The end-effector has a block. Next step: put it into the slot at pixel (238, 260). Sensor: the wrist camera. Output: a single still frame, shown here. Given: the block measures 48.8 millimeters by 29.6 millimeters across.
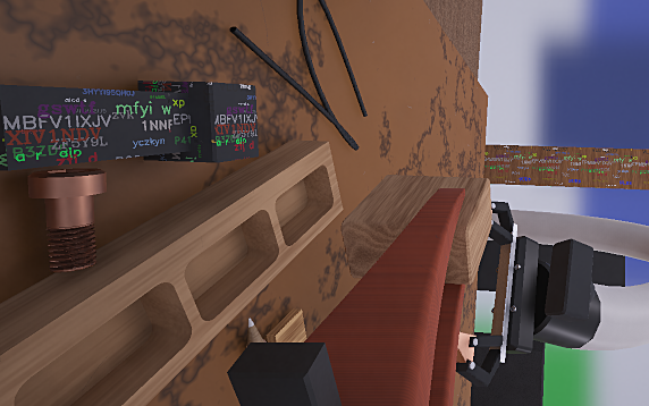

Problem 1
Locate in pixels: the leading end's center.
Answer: (371, 222)
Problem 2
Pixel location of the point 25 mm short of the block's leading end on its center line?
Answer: (422, 224)
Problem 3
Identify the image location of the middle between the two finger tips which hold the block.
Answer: (455, 221)
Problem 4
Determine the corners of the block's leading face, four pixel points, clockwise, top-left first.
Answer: (387, 174), (395, 220), (351, 278), (339, 224)
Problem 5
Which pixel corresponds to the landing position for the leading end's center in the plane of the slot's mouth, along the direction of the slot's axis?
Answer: (231, 215)
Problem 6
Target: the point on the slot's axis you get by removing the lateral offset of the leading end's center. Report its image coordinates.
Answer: (375, 268)
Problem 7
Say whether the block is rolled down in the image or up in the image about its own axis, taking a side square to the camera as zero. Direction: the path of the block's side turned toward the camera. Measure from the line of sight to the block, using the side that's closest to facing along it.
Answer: Down
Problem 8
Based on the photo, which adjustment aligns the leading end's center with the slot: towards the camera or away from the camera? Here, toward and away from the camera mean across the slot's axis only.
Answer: Away
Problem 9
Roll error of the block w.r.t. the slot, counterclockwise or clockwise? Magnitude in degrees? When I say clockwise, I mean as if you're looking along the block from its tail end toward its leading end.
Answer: 0.0°
